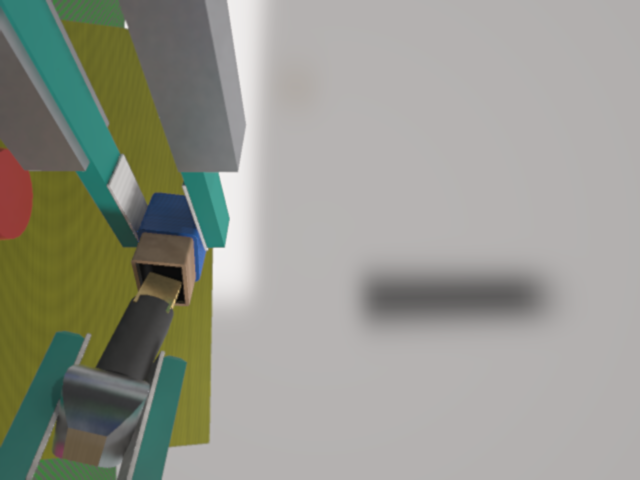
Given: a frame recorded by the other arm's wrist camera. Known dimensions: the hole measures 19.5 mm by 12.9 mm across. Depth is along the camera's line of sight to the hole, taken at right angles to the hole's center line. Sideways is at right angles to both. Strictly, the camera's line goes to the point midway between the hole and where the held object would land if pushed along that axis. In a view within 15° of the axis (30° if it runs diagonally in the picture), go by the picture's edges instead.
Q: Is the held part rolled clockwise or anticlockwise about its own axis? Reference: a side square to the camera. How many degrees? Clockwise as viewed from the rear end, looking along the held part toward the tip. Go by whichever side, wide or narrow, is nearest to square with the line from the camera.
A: Anticlockwise, 6 degrees

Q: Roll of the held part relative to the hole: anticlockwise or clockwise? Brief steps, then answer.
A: Across its tip, its midline runs from x=145, y=289 to x=175, y=299
Matched to the hole, that would run from x=145, y=292 to x=175, y=296
So it's rolled about 15° clockwise
Answer: Clockwise

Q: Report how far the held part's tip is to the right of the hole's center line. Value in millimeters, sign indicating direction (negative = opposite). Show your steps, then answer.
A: Tip at x=160, y=294, hole at x=162, y=284
Gap along the axis ≈ 2.2 mm
Pushed straight in, it lands at x=162, y=289
Its miss has a component of 1.7 px to the right
Scale that way ≈ 3.14 px/mm
Offset = 1.7 / 3.14 = 0.5 mm
Answer: 0.5

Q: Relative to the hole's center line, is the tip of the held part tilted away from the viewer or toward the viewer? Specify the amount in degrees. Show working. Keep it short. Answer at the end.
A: If it were straight, the held part would be seen about 56° from end-on
It's seen about 46° from end-on
Its rear end leans 56 - 46 = 10° toward the viewer, so its tip points away from the viewer
Answer: Away, 10 degrees

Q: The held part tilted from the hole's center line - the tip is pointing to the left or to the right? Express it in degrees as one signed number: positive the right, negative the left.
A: 7

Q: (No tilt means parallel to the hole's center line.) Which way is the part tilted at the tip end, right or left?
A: Right

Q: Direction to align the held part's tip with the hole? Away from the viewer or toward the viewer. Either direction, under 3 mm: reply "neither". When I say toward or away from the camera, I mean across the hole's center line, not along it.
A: neither

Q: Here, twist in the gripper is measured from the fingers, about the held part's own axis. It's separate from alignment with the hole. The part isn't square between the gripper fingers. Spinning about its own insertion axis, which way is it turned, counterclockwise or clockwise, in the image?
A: counterclockwise

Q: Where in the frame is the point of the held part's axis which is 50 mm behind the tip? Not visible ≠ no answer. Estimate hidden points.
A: x=88, y=437

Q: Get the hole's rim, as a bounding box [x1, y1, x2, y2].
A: [137, 264, 183, 303]

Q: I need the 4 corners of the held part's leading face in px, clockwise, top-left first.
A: x=150, y=272, x=181, y=282, x=169, y=314, x=141, y=305

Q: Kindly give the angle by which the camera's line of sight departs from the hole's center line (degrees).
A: 55 degrees

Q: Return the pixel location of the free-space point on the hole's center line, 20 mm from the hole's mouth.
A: x=145, y=337

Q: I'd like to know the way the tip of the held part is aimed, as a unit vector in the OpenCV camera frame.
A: [0.00, -0.55, 0.83]

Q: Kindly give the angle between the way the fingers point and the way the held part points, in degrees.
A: 13 degrees

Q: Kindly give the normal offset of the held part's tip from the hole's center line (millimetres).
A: 2.4 mm
